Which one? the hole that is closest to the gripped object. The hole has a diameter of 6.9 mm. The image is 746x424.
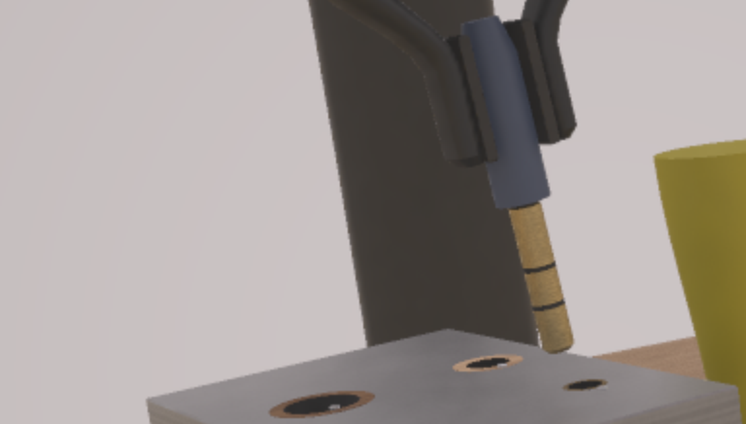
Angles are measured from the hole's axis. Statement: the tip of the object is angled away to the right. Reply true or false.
true

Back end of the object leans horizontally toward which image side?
Left

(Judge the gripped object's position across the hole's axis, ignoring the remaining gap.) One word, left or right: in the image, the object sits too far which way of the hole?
left

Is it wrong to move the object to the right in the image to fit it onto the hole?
No

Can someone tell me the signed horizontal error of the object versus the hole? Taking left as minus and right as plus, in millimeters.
-4.0 mm
